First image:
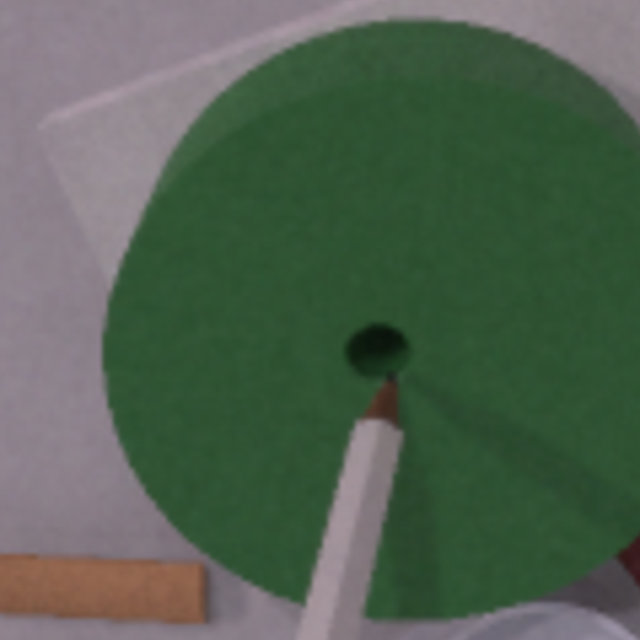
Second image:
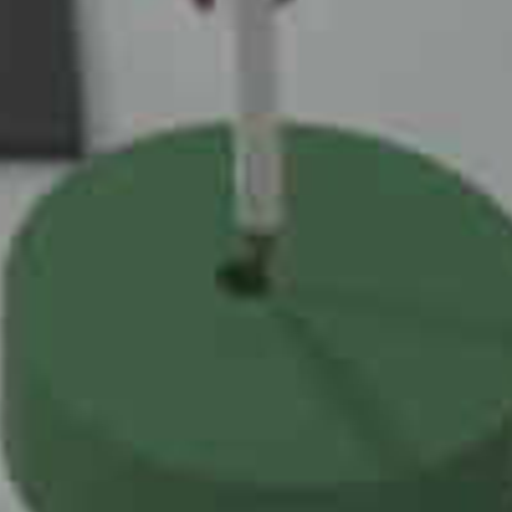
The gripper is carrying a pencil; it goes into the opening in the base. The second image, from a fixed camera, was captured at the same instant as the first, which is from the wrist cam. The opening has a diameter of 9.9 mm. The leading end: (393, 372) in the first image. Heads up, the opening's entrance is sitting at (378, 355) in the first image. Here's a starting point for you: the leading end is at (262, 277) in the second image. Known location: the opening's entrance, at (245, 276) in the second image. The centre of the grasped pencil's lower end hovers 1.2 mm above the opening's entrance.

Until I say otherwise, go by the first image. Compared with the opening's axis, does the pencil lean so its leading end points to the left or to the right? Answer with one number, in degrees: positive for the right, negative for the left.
+8

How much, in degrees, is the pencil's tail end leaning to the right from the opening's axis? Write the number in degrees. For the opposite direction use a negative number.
-8

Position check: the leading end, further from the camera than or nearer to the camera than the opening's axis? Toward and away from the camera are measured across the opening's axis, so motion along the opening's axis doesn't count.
Further

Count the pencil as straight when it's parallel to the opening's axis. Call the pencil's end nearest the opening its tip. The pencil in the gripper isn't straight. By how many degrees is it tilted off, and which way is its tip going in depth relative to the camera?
8°, tip toward the camera

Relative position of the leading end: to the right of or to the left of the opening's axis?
Right

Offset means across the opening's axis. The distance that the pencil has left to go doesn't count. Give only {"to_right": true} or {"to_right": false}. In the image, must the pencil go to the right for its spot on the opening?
{"to_right": false}
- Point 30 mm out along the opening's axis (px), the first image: (377, 457)
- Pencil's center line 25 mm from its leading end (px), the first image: (367, 474)
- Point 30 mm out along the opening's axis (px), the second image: (255, 144)
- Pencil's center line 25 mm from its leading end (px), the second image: (259, 185)
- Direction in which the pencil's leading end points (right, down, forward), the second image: [0.07, 0.70, 0.71]
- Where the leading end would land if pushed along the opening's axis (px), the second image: (262, 282)
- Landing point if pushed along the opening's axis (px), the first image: (393, 368)
